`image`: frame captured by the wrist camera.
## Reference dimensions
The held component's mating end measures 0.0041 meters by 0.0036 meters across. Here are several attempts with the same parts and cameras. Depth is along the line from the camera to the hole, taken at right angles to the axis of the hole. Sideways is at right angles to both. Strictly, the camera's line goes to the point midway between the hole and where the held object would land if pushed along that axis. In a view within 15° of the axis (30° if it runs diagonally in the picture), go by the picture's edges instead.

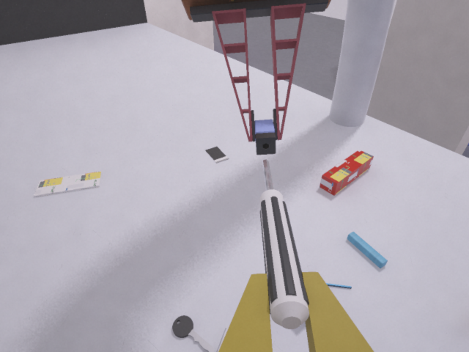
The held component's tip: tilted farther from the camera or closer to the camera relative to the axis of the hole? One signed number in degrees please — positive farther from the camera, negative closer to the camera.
+14

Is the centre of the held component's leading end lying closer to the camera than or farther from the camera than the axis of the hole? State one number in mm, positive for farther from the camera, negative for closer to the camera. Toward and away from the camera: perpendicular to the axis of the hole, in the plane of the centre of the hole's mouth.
-3.2

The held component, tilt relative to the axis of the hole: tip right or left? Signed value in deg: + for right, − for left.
-1
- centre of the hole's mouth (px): (265, 146)

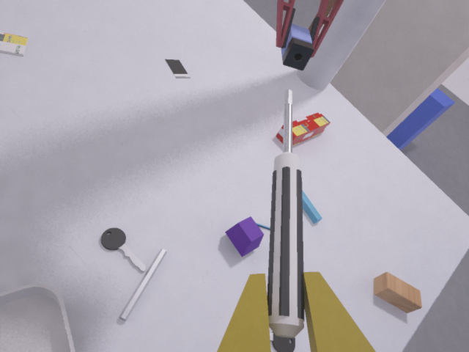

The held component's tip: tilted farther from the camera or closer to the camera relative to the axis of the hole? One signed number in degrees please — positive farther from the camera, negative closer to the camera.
-4

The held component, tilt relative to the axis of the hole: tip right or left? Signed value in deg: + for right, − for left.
+6
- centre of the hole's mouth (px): (298, 57)

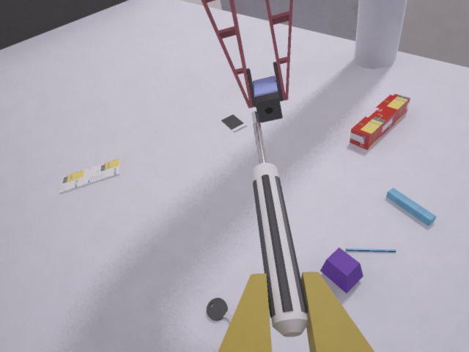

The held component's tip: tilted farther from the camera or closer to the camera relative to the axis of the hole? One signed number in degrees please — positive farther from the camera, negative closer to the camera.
-1

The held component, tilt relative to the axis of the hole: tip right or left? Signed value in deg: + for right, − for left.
-2
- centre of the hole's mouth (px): (269, 110)

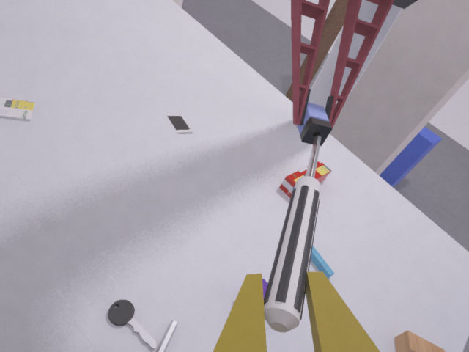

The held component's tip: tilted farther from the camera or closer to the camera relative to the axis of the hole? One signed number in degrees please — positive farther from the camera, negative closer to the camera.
+13

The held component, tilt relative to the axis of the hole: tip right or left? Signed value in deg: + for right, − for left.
+15
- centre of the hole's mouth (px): (316, 135)

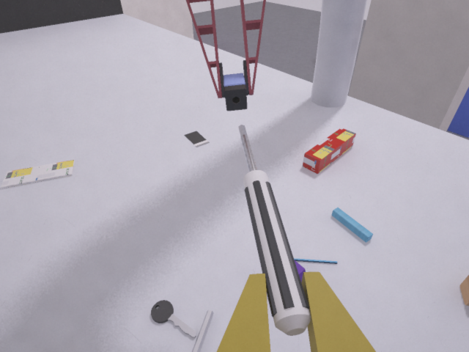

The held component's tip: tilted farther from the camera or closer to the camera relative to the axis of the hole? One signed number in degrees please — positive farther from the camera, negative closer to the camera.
-1

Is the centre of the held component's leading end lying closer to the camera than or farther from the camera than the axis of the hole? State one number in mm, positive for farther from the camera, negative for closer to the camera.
+4.5

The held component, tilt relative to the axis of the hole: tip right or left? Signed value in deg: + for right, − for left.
-5
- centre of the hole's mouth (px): (236, 100)

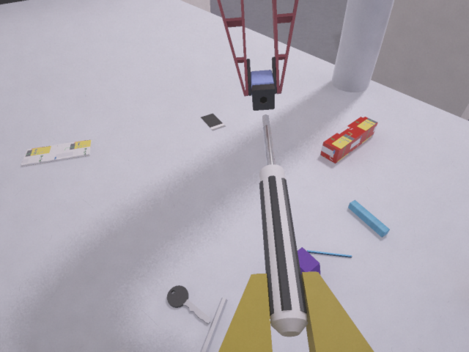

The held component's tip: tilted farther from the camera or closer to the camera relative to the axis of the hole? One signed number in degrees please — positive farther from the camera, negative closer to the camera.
0

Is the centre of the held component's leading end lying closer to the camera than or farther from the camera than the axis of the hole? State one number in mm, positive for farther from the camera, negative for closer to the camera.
0.0

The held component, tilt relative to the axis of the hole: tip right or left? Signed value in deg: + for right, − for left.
0
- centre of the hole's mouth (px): (263, 100)

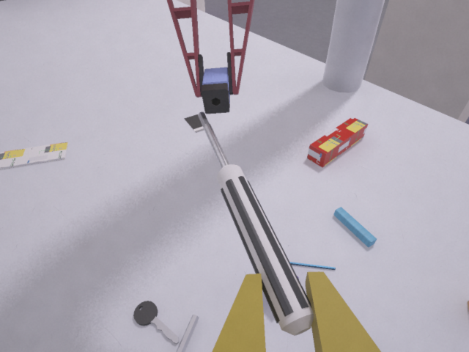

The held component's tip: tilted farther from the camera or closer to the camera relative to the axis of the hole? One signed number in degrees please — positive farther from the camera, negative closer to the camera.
-1

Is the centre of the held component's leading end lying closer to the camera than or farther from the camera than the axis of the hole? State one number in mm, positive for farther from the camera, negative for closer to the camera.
+7.4

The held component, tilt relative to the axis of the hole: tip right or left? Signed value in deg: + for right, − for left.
-21
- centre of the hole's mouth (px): (215, 102)
